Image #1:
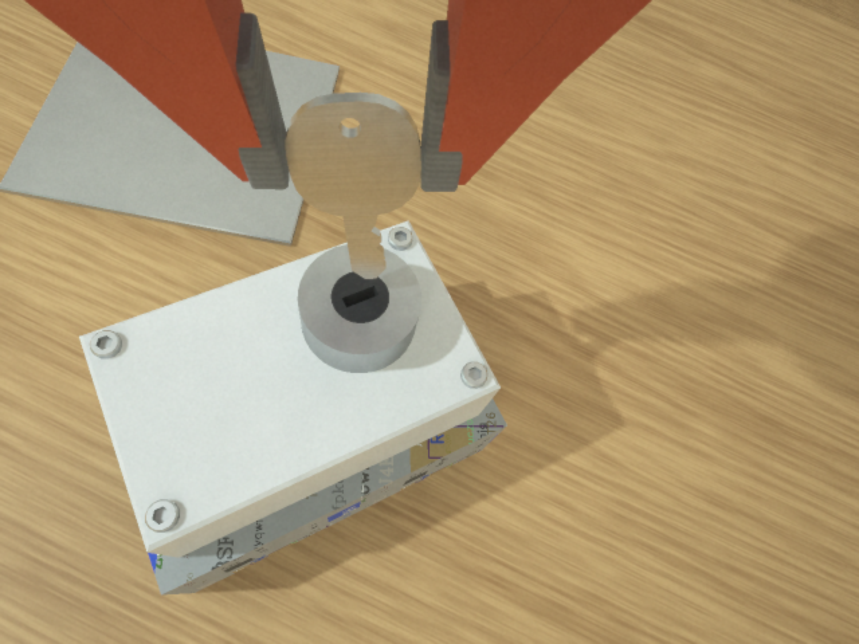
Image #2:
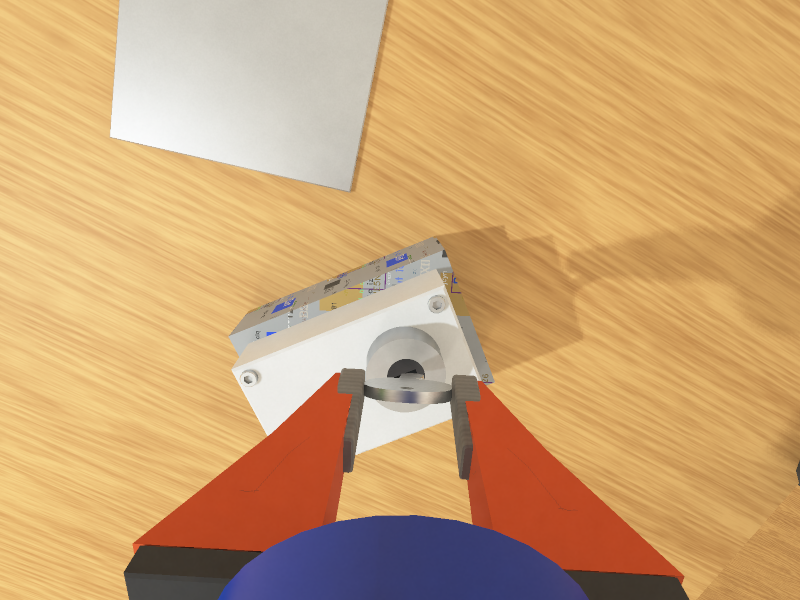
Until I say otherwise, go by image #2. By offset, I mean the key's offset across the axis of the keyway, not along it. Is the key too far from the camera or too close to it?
Too close to the camera, by 2.3 mm.

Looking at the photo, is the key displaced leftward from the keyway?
No

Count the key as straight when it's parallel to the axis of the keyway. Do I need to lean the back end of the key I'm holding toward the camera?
No.

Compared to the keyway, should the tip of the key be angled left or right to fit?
Left.

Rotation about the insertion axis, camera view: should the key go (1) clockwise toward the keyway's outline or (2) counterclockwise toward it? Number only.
2

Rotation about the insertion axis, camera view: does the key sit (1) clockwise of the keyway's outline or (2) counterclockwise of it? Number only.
1
